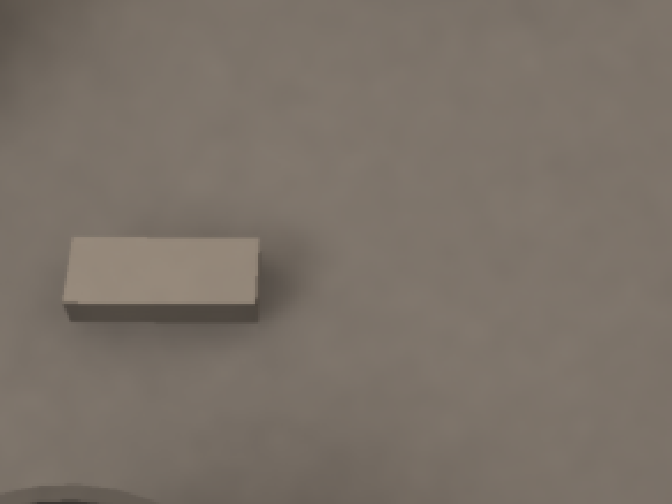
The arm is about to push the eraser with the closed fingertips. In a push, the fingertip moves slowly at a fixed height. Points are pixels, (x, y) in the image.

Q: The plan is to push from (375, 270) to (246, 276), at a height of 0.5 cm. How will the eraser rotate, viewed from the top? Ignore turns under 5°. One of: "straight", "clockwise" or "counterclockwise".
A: straight
